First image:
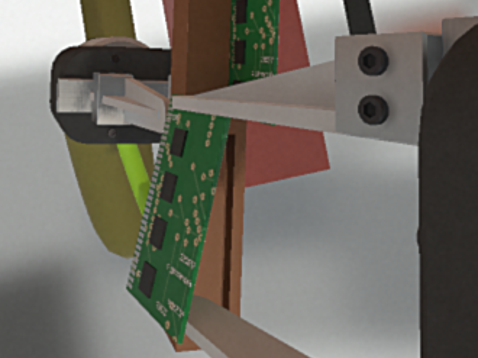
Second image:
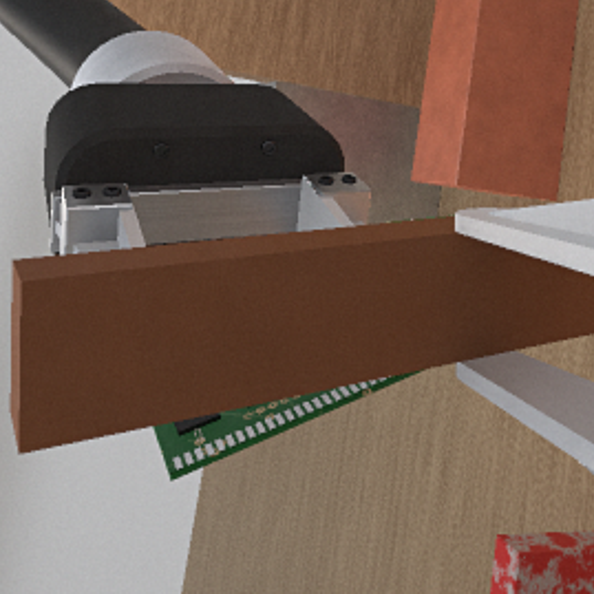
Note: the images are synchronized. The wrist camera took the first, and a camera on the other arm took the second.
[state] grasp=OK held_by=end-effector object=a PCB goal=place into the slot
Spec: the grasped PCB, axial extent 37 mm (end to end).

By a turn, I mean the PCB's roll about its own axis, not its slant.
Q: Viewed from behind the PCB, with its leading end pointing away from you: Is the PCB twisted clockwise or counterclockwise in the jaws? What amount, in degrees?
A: 14° clockwise

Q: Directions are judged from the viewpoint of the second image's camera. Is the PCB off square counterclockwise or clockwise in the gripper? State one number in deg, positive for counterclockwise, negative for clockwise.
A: 14

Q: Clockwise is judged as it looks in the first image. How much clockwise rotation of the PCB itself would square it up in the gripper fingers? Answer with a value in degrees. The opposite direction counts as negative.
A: -14
